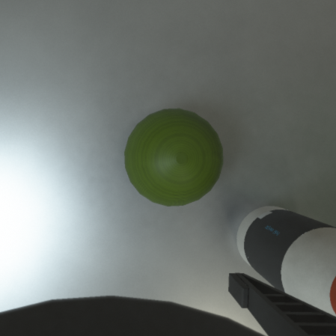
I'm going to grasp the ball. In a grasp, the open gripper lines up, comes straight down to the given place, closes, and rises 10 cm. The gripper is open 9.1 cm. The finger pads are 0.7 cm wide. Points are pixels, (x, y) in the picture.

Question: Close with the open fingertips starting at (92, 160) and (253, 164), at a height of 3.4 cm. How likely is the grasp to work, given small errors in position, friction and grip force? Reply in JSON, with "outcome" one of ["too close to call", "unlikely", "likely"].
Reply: {"outcome": "likely"}
